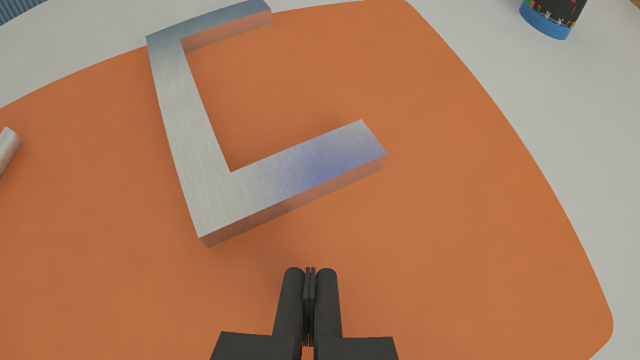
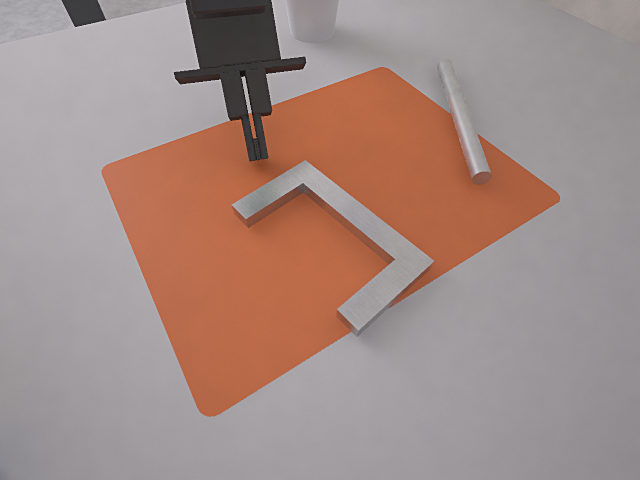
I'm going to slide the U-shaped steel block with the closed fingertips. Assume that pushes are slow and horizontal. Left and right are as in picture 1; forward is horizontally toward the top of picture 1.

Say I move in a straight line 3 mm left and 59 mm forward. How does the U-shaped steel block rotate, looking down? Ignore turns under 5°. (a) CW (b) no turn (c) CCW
c

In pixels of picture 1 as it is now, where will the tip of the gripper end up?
(304, 155)

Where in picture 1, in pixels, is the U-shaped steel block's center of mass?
(215, 93)

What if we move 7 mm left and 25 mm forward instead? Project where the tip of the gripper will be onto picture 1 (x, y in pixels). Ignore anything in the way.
(293, 227)

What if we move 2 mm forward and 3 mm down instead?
(310, 287)

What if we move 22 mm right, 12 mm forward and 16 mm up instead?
(376, 247)

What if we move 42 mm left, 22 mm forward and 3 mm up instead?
(204, 229)

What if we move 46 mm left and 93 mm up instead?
(5, 134)
